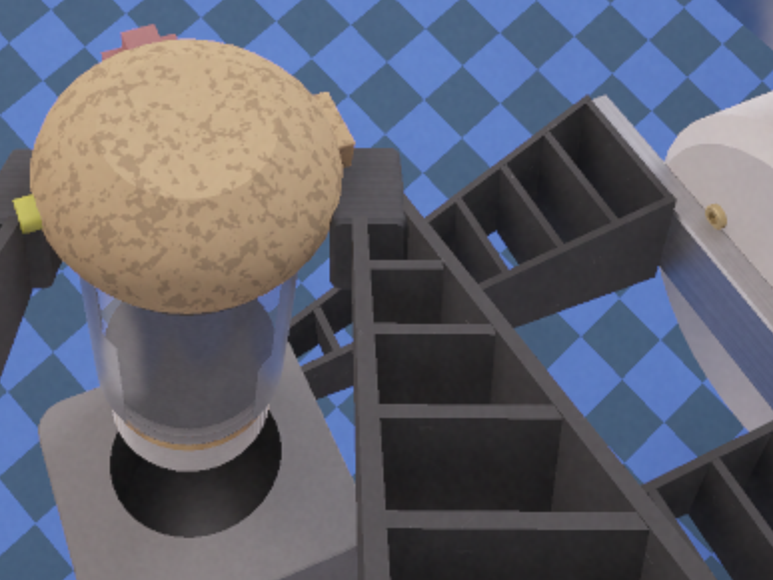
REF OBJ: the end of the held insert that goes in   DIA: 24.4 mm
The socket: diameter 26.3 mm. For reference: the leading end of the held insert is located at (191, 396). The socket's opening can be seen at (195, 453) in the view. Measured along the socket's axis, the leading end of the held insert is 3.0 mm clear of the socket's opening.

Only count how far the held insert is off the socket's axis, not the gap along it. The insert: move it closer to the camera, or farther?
Closer
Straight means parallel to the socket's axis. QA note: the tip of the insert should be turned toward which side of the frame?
Right
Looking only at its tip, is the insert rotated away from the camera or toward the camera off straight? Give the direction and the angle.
Away from the camera, 9°
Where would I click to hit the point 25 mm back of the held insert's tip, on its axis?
(190, 323)
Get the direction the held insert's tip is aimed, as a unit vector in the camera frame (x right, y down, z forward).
[-0.08, 0.56, 0.82]
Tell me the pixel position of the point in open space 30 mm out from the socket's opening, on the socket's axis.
(166, 347)
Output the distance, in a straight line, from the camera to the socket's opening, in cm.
16.9 cm
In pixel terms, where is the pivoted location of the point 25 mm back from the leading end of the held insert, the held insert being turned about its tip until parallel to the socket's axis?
(167, 305)
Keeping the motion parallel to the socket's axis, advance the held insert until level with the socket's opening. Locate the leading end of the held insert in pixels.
(193, 406)
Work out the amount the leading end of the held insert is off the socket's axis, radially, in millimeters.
8 mm
